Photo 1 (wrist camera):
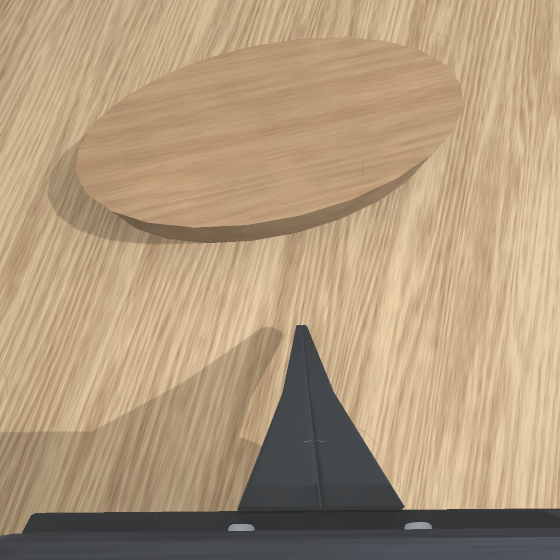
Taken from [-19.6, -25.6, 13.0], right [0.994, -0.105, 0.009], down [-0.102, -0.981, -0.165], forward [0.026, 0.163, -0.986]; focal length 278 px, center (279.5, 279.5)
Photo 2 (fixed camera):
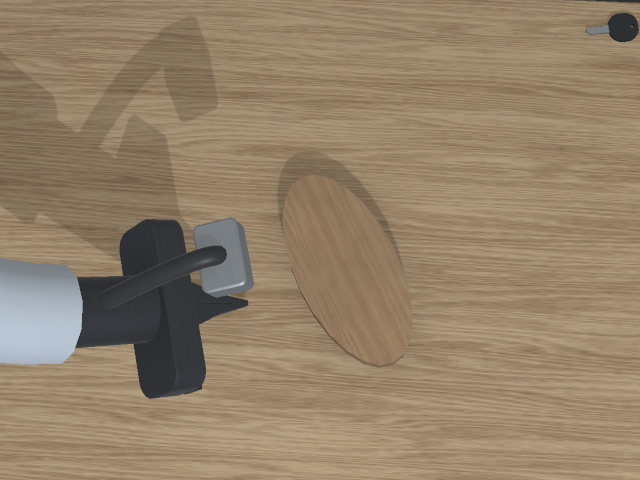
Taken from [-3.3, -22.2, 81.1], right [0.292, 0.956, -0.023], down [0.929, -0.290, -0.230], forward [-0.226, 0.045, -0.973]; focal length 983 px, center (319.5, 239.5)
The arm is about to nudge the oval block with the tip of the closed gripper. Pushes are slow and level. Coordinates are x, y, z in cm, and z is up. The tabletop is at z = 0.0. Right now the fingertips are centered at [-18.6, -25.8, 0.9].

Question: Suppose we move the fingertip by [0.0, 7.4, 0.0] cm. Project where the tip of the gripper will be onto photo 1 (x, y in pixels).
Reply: [282, 169]

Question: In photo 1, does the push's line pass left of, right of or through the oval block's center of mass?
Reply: Through it

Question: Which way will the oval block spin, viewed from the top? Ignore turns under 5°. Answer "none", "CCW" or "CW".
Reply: none
